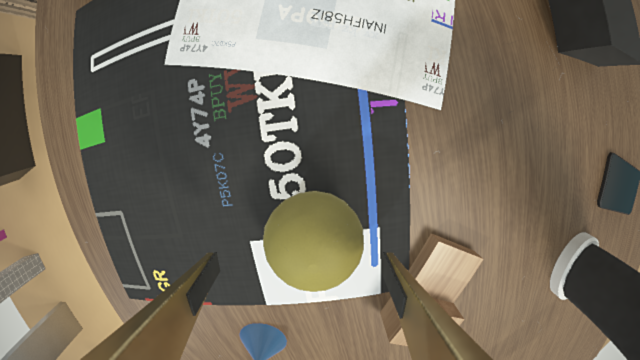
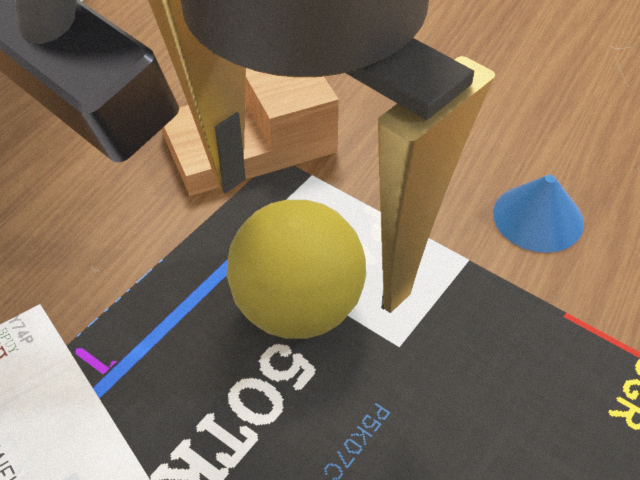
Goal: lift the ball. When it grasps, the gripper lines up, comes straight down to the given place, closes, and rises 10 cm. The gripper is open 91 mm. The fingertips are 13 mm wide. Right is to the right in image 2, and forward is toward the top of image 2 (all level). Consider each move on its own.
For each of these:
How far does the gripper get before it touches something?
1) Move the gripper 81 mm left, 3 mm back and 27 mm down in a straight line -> All the way
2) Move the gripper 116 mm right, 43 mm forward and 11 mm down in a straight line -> All the way
